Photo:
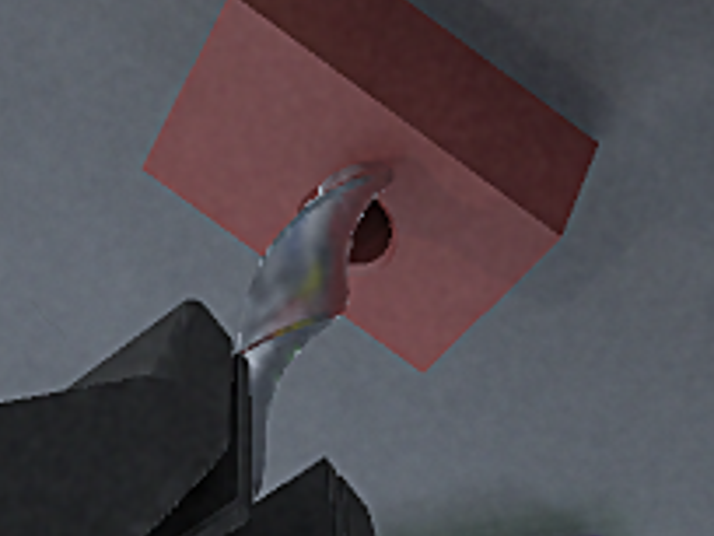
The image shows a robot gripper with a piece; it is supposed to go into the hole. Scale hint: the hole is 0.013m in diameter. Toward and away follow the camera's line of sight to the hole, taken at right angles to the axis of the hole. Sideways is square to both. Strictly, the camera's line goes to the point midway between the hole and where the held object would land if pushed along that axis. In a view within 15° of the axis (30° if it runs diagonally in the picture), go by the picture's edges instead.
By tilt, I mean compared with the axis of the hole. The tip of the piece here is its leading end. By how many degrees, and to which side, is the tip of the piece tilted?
5° to the left
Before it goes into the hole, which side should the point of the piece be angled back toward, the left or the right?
It should be angled back toward the right.
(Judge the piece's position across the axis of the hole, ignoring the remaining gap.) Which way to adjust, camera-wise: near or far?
Far.
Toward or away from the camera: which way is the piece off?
Toward the camera
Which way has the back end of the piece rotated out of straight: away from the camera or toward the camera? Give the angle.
Away from the camera, 5°
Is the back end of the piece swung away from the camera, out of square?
Yes
